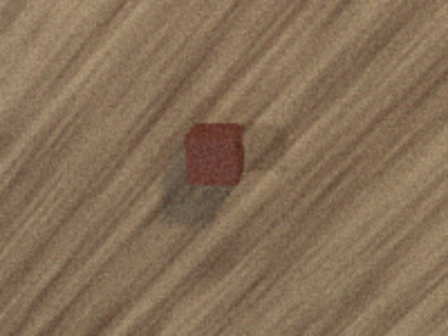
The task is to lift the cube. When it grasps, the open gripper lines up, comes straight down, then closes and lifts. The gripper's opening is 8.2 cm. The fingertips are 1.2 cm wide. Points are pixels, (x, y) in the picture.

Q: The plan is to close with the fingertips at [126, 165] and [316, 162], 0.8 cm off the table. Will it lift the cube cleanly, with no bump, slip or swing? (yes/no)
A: yes
